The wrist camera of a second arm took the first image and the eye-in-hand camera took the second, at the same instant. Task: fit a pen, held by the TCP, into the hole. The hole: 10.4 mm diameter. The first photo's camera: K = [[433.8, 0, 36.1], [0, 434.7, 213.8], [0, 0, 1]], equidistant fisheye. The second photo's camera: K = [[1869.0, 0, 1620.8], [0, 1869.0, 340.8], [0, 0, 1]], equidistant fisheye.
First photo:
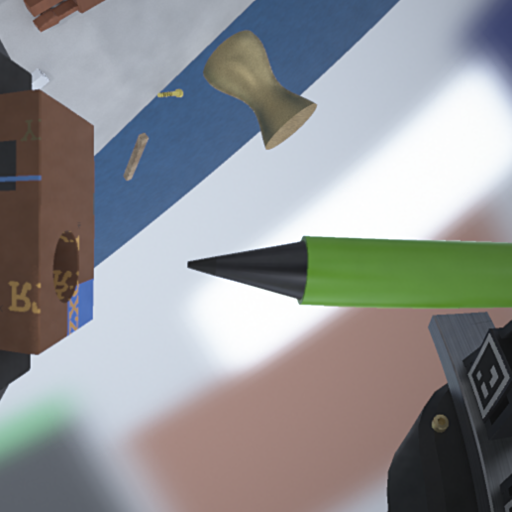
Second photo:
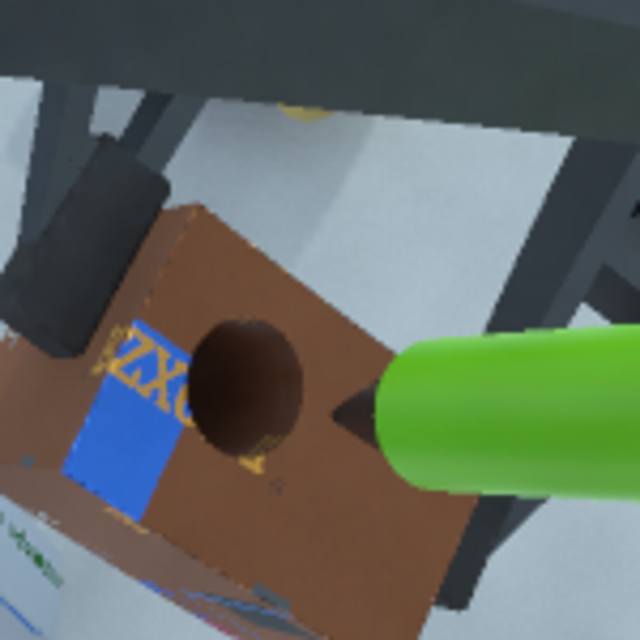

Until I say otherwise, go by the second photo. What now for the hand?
Swing the pen's tail end 2° away from the camera, pivoting on its leading end. Move the pen 1.8 mm up in the image. Then guide it straight in.
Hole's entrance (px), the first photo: [67, 266]
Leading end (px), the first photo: [187, 264]
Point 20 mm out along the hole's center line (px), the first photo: [209, 271]
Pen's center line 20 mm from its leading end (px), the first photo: [330, 271]
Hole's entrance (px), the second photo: [245, 387]
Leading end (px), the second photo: [336, 415]
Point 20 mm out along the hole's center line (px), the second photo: [360, 387]
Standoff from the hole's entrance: 16.9 mm
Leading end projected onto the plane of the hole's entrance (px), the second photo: [242, 412]
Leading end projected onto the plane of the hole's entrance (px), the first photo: [71, 260]
